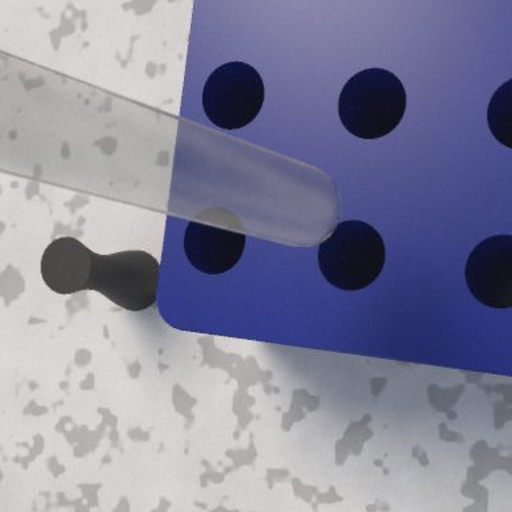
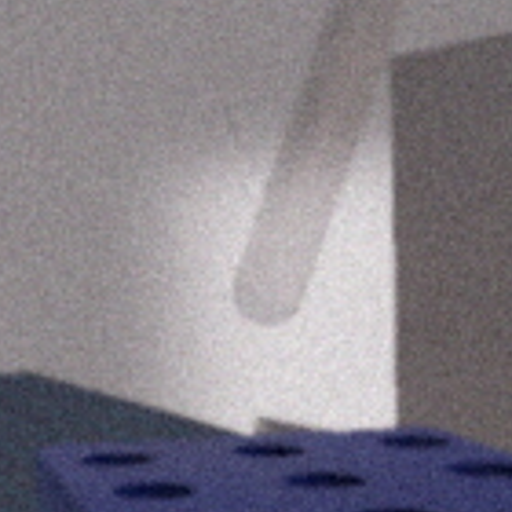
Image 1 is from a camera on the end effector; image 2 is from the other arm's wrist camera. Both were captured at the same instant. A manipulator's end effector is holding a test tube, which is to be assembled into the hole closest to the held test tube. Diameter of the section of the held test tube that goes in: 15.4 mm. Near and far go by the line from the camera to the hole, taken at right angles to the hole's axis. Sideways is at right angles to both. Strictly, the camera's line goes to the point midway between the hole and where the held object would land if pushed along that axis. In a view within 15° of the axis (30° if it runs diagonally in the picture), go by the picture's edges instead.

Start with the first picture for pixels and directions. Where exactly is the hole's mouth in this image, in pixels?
(351, 255)
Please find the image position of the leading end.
(326, 214)
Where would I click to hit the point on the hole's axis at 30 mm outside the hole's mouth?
(306, 233)
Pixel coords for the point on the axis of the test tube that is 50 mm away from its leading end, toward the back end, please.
(116, 148)
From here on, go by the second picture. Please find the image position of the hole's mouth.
(267, 450)
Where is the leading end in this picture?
(257, 323)
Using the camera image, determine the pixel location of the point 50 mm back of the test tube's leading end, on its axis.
(330, 109)
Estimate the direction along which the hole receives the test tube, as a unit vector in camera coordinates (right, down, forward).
[0.03, 1.00, 0.06]
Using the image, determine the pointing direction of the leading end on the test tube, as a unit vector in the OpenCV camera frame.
[-0.32, 0.95, -0.01]
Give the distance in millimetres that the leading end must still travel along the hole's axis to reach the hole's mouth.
29.1 mm
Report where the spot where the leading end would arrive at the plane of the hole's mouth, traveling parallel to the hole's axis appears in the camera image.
(259, 454)
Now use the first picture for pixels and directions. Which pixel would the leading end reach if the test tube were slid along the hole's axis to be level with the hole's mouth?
(367, 237)
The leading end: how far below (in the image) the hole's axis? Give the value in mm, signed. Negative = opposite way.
-5.3
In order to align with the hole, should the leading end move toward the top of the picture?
No
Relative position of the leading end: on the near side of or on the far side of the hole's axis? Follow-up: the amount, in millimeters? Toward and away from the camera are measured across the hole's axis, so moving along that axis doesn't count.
Near side, 1.6 mm
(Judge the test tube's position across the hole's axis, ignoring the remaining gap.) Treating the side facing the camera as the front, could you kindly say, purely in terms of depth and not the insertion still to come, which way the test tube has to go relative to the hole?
Toward the back
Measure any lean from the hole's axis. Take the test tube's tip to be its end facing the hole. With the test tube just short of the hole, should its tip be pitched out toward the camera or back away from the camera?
Back away from the camera
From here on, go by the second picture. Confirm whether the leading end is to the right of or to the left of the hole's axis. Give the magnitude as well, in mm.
Left, 1.8 mm
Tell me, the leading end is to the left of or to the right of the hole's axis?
Left
